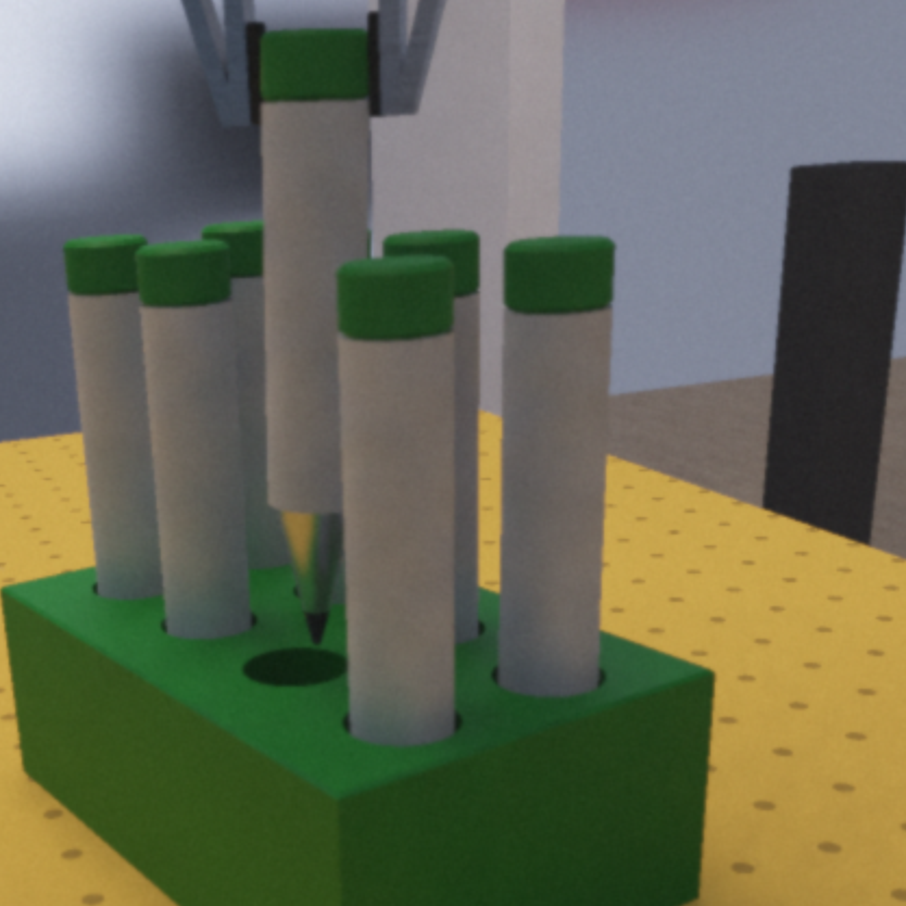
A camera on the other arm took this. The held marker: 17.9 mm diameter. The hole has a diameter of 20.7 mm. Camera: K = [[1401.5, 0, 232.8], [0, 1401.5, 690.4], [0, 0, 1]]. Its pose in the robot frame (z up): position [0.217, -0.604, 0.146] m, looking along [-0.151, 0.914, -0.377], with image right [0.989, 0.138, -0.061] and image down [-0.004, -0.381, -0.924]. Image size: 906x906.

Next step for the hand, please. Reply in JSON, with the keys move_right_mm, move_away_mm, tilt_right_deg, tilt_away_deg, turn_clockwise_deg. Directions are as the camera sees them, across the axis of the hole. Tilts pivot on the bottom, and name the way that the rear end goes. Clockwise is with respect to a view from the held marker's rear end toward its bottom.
{"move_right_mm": -4.2, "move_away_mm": -2.6, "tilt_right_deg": -2, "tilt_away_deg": 1, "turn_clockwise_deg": 0}

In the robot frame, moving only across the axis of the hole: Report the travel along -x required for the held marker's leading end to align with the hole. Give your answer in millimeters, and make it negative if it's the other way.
3.9

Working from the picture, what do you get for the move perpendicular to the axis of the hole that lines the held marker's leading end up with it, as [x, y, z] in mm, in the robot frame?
[-3.9, -3.0, 0.0]

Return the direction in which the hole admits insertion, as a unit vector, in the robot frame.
[0.00, 0.00, -1.00]

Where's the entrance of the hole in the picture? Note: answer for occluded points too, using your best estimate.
[295, 666]

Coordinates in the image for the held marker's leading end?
[316, 643]

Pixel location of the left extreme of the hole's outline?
[242, 669]

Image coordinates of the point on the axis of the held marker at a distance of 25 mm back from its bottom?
[316, 517]

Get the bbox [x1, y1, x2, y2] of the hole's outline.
[242, 647, 349, 686]

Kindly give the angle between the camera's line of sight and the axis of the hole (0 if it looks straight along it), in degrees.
68.7°

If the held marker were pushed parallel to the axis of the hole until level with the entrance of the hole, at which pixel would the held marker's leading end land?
[317, 660]
